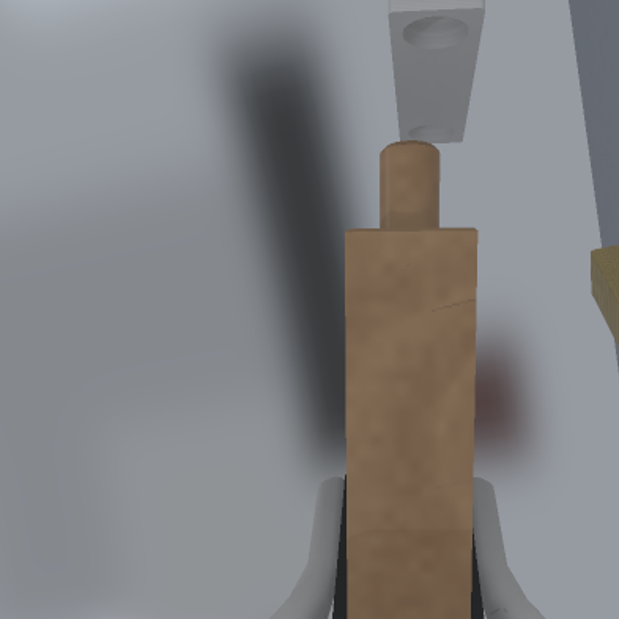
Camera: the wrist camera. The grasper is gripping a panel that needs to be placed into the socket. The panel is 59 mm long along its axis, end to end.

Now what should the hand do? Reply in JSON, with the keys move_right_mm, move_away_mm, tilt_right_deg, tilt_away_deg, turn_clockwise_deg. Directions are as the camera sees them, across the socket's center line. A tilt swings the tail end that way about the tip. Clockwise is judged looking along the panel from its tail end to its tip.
{"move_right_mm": 3.4, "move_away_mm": -3.5, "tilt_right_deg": 0, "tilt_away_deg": 0, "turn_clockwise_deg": -2}
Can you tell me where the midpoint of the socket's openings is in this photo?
[433, 91]
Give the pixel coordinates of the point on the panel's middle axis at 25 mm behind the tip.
[406, 369]
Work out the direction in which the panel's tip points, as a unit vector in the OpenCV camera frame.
[0.00, -0.99, -0.14]
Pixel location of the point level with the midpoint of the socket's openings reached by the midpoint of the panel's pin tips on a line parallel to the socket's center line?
[407, 102]
